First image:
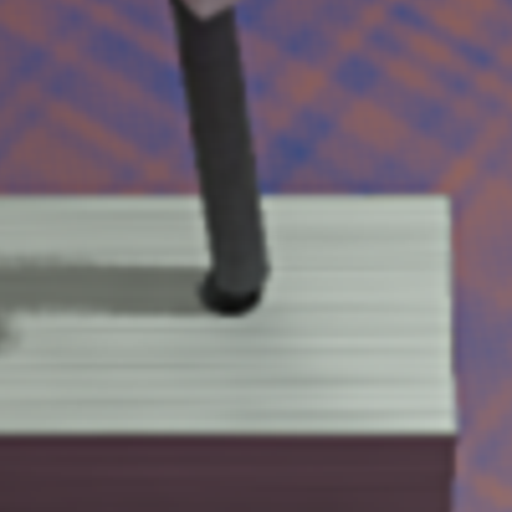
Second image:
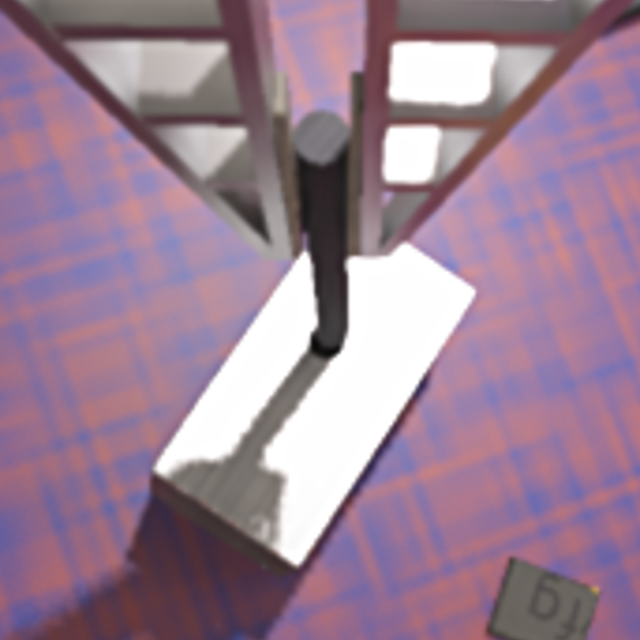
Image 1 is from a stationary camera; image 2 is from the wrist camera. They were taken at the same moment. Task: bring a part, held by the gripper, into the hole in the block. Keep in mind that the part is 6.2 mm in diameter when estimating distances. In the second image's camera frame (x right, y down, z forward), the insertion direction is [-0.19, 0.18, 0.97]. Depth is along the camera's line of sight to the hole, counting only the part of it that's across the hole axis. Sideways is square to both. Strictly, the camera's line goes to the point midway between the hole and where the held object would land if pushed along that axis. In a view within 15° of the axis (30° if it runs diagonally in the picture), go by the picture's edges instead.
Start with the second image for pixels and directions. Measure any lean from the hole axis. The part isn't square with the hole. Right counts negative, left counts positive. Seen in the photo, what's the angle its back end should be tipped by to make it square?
-9°
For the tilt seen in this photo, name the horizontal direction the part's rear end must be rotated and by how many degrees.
Right, 9°
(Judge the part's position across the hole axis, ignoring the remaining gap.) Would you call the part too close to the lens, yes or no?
No
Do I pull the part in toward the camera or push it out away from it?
Pull it in toward the camera, 1.1 mm.
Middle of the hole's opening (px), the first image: (231, 289)
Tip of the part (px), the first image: (241, 272)
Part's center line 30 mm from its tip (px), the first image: (212, 75)
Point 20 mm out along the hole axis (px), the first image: (229, 183)
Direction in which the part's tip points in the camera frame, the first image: [0.08, 0.71, 0.70]
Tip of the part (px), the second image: (333, 330)
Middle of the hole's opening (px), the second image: (327, 340)
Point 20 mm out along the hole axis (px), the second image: (346, 306)
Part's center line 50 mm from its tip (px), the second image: (327, 222)
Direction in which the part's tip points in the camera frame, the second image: [-0.02, 0.18, 0.98]
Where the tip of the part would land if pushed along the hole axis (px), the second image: (330, 335)
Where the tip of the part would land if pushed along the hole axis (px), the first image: (241, 288)
